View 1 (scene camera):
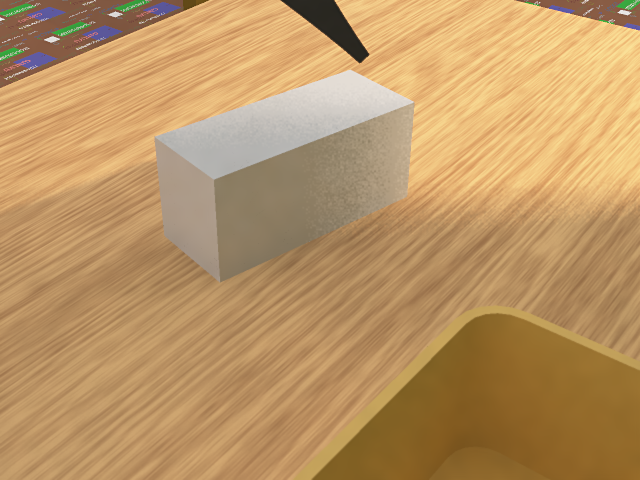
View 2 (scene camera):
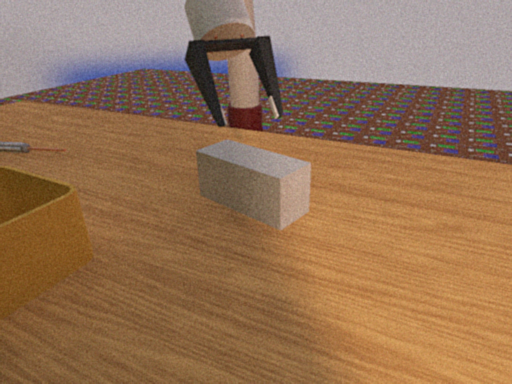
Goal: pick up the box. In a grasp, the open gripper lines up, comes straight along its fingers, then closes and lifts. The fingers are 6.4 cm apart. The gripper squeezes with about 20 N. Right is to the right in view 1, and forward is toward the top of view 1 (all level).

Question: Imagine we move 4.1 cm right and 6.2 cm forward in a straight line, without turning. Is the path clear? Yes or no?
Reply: Yes
